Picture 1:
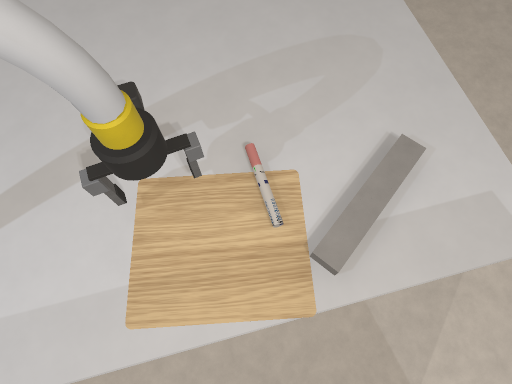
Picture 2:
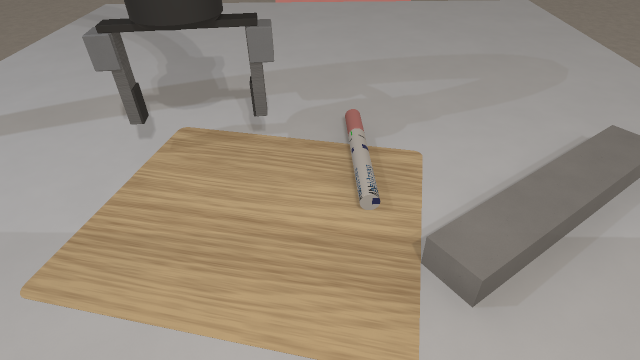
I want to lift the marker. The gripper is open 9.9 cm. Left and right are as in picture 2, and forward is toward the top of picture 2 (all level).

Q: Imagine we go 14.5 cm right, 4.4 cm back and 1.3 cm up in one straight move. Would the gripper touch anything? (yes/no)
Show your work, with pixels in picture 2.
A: Path of the gripper's tip: (201, 116) to (360, 125)
Height above the table: 3.3 cm to 4.6 cm
Nothing is in the way.
Answer: no
